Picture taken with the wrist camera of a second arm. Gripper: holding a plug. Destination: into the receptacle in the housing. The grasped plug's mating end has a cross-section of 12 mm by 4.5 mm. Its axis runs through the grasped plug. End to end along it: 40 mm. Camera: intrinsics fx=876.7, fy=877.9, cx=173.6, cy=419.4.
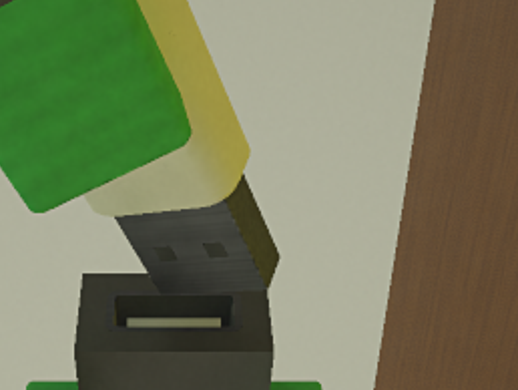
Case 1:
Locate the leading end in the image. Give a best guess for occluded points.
[219, 277]
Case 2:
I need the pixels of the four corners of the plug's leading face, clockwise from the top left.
[174, 264], [282, 256], [269, 291], [160, 296]
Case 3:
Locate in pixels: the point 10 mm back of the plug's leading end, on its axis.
[179, 199]
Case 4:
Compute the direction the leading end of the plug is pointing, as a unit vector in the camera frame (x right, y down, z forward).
[0.40, 0.58, 0.71]
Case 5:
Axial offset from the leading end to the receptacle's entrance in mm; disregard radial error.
4.6 mm
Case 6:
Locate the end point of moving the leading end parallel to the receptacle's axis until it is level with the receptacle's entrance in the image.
[218, 312]
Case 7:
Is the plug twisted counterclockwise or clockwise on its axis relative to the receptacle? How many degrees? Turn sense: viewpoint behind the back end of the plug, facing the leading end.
21 degrees clockwise
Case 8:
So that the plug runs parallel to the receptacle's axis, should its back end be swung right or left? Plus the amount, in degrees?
24 degrees right
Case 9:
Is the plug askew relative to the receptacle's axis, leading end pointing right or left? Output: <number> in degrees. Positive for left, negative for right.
-24
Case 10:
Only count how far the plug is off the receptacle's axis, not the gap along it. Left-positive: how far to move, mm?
4.5 mm
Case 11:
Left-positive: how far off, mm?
-4.5 mm
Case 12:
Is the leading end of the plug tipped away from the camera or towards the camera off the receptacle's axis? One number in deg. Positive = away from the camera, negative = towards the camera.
3
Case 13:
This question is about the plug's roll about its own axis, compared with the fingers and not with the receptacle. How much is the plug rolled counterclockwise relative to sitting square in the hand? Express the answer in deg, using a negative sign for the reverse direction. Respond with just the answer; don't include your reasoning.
-29
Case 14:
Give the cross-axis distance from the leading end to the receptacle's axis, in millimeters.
4.5
